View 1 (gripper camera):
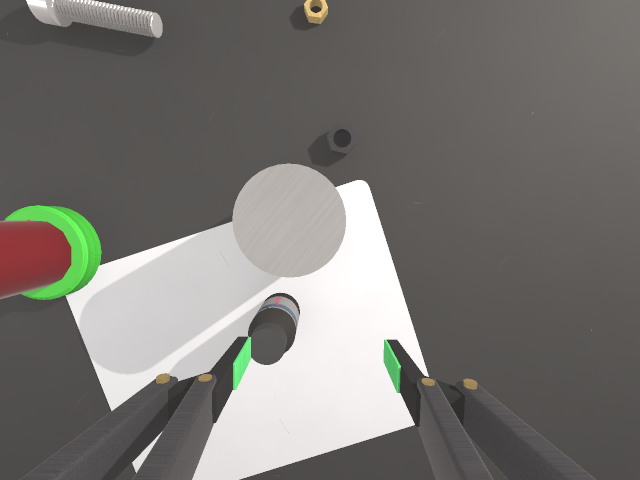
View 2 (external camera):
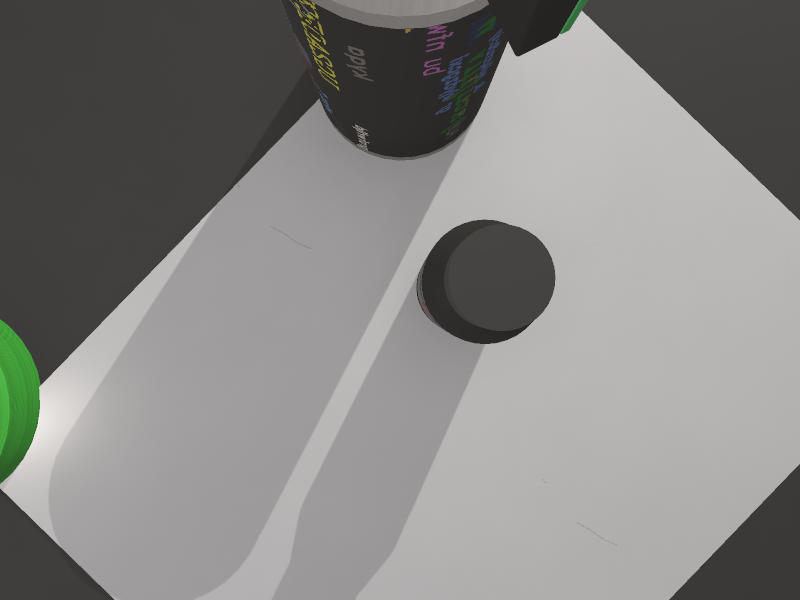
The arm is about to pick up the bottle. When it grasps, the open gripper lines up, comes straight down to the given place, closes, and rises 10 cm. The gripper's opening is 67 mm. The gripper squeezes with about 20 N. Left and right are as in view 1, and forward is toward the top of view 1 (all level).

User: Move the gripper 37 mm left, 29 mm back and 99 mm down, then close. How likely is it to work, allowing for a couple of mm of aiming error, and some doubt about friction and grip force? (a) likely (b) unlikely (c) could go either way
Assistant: a

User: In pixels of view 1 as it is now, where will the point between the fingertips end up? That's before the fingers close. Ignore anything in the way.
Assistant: [273, 333]

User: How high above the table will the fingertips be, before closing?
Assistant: 62 mm
